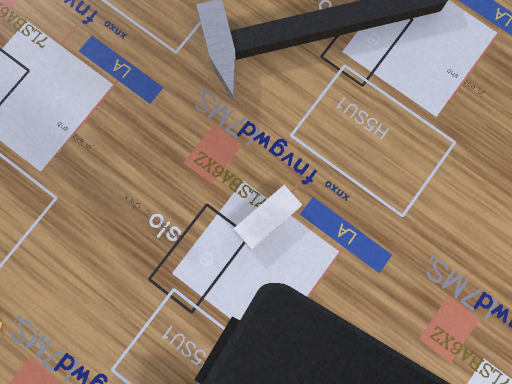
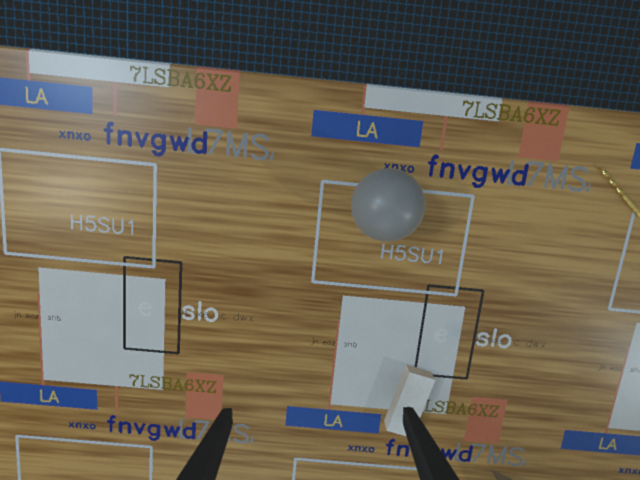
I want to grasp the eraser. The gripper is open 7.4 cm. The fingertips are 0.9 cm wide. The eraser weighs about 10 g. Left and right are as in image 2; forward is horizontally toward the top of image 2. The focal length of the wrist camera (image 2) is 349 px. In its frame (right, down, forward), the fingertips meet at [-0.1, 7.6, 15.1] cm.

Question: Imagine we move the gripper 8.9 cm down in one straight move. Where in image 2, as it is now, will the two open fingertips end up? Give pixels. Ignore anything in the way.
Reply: [264, 328] and [371, 327]

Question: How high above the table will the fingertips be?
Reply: 3.2 cm

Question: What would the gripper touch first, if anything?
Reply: Nothing
